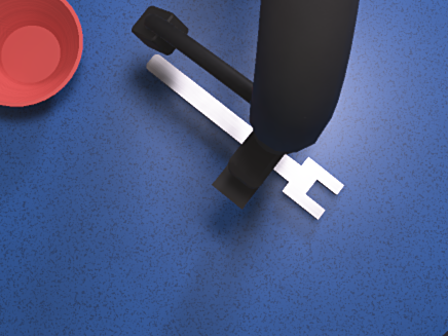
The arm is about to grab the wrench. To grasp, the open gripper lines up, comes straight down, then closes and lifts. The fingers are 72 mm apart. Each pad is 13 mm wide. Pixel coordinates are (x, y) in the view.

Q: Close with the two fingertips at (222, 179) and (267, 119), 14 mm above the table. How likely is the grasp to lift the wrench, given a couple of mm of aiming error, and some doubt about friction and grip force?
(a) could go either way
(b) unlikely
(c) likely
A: b
